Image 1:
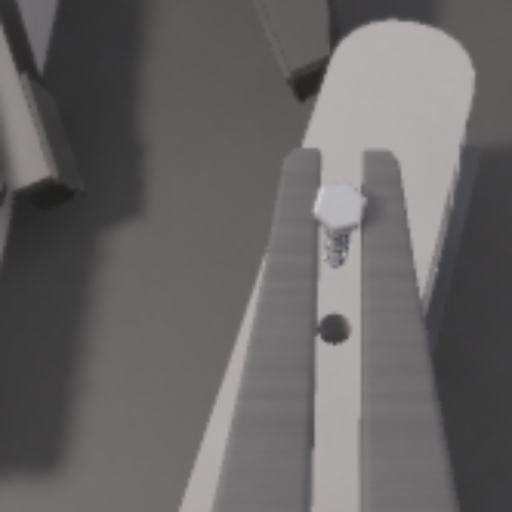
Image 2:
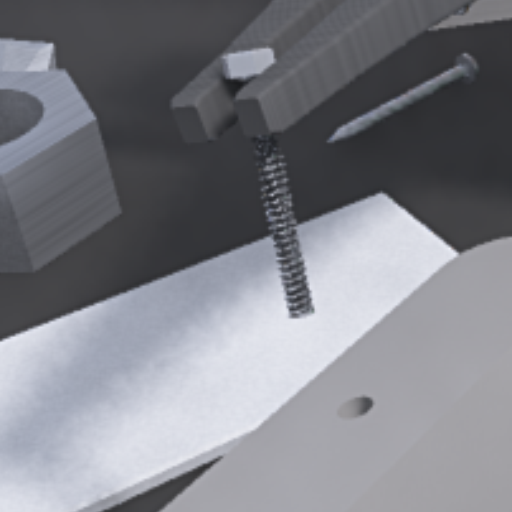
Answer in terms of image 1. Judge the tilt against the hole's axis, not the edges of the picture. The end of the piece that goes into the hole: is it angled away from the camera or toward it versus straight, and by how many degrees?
Away from the camera, 16°

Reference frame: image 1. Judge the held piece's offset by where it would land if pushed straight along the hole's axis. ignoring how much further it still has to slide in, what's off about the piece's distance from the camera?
it's too far

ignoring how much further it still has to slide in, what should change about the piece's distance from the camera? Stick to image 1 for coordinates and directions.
make it closer
